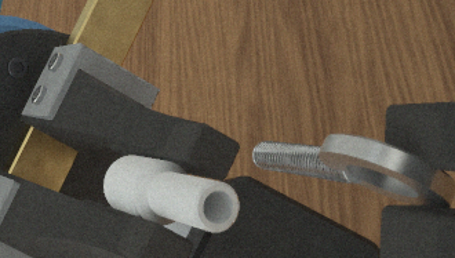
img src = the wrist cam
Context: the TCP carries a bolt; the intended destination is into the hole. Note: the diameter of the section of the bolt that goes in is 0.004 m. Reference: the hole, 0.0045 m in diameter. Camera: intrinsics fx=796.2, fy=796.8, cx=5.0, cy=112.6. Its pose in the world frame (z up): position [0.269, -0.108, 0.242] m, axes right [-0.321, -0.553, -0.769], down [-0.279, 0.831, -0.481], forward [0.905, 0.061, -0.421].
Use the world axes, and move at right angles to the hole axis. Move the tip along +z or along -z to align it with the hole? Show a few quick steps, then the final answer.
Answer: Move toward the bottom of the picture ≈ 8.1 mm, along [-0.24, 0.92, -0.32]
Move to the far side ≈ -5.4 mm, along [-0.11, -0.35, -0.93]
z: 8.1 × -0.32 + -5.4 × -0.93 = 2.4 mm
Answer: +z
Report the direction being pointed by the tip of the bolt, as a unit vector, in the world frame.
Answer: [0.96, 0.17, -0.22]
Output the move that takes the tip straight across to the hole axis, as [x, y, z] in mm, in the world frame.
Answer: [-1.4, 9.3, 2.4]
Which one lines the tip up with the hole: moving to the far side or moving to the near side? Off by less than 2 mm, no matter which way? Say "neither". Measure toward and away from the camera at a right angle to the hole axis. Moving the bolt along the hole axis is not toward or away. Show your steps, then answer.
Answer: Tip at [264, 154], hole at [218, 207]
Gap along the axis ≈ 0.4 mm
Pushed straight in, it lands at [263, 154]
Its miss has a component of 35.0 px to the far side
Scale that way ≈ 6.51 px/mm
Offset = 35.0 / 6.51 = 5.4 mm
Answer: near side
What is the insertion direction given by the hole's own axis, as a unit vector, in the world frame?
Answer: [0.96, 0.19, -0.19]
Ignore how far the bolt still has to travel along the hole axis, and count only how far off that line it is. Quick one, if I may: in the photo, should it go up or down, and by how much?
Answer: Down, 8.1 mm
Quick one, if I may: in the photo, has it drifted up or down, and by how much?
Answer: Up, 8.1 mm
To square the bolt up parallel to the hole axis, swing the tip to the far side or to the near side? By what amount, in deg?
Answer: near side, 2°
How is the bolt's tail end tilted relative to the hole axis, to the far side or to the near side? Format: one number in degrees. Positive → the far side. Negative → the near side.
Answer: -2
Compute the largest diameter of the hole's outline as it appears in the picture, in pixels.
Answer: 33 px
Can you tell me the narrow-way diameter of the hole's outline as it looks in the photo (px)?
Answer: 29 px
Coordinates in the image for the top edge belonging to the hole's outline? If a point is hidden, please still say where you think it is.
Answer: [221, 190]
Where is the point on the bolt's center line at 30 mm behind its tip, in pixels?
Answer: [431, 176]
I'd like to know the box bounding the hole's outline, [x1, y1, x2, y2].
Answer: [203, 190, 232, 224]
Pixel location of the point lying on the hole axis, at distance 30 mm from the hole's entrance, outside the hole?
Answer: [380, 249]
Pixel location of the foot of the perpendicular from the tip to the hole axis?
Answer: [219, 207]
